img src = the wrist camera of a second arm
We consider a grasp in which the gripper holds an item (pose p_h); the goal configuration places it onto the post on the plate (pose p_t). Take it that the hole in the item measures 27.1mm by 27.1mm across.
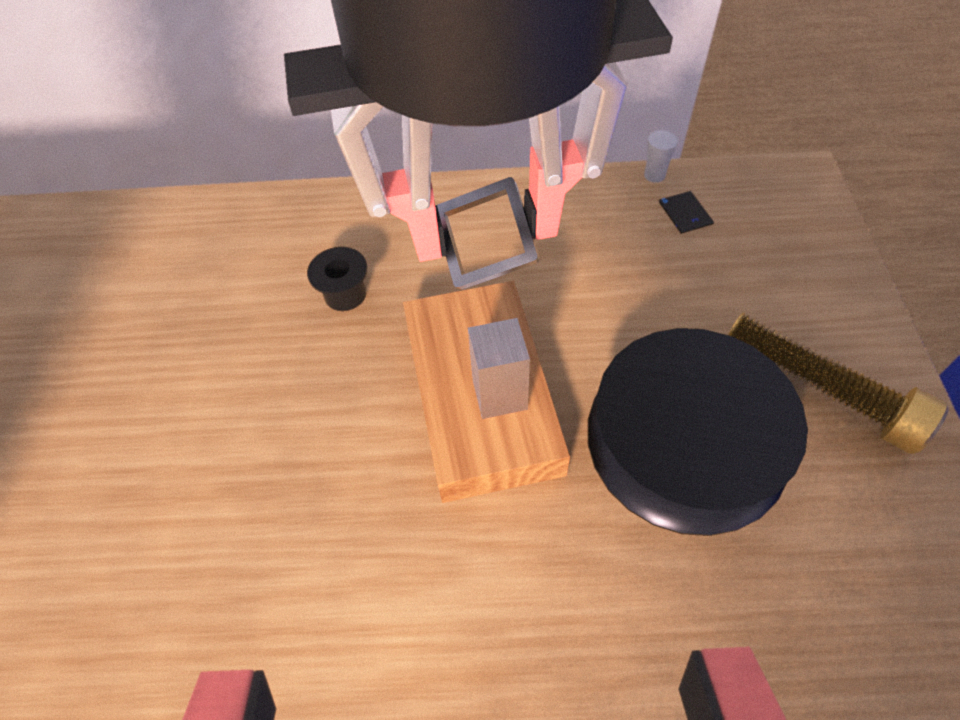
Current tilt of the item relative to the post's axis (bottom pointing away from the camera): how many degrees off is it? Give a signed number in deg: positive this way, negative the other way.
29
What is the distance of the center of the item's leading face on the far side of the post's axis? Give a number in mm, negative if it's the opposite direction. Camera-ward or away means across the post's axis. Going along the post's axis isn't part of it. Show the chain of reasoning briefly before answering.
Bottom at (487, 235), post at (498, 343)
Gap along the axis ≈ 52.7 mm
Pushed straight on, it lands at (490, 313)
Its miss has a component of 29.9 px away from the camera
Scale that way ≈ 1.74 px/mm
Offset = 29.9 / 1.74 = 17.2 mm
So: 17.2
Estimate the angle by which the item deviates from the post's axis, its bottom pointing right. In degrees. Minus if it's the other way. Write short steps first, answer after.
Bottom at (487, 235)
10 mm back along its center line: (481, 230)
If it were straight, that would be at (486, 218)
The difference has a component of 5.8 px left
At about 2.53 px/mm, that's 5.8 / 2.53 = 2.3 mm
Its upper end leans asin(2.3 / 10) = 13° that way, so its bottom points right
So: 13
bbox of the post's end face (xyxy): [467, 317, 529, 369]
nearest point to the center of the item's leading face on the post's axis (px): (495, 267)
